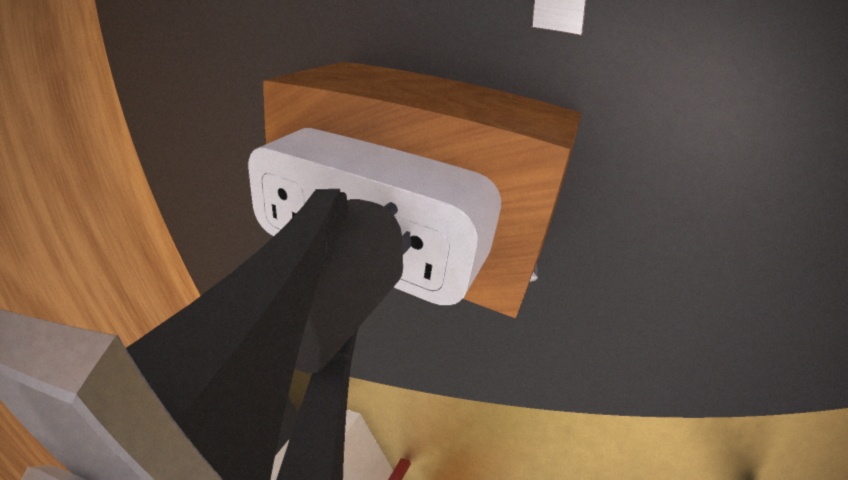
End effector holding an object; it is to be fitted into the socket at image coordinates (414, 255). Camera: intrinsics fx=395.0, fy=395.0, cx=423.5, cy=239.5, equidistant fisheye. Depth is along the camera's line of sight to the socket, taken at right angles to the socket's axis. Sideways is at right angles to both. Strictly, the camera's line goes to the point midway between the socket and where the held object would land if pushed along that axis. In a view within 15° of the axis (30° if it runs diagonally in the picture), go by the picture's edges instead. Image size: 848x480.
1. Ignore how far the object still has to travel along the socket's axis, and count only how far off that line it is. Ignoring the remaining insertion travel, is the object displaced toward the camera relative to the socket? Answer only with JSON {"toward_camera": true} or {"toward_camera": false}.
{"toward_camera": true}
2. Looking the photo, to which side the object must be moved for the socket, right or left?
Right
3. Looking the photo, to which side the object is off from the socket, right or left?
Left
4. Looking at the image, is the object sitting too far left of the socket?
Yes
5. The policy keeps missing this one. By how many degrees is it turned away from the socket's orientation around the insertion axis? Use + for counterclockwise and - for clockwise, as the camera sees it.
7°
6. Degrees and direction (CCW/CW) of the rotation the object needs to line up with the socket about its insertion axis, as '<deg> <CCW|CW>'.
7 CW
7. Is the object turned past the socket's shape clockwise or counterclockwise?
counterclockwise
